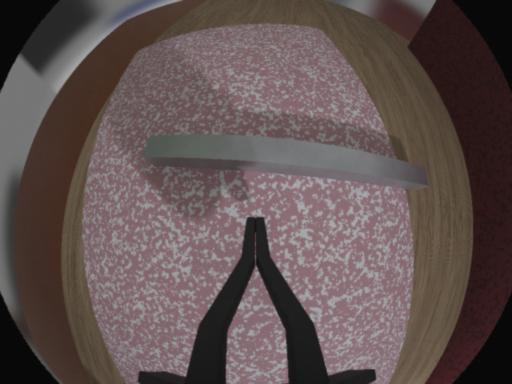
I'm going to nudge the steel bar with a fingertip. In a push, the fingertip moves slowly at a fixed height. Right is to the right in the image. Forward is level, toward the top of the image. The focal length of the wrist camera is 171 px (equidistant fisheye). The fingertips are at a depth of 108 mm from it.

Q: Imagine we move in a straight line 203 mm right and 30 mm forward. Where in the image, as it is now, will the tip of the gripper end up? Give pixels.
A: (435, 184)

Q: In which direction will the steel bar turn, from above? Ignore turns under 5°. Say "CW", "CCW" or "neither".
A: neither

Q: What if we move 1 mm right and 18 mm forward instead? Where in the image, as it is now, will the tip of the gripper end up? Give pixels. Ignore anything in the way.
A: (256, 195)

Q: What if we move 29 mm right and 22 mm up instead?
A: (310, 220)
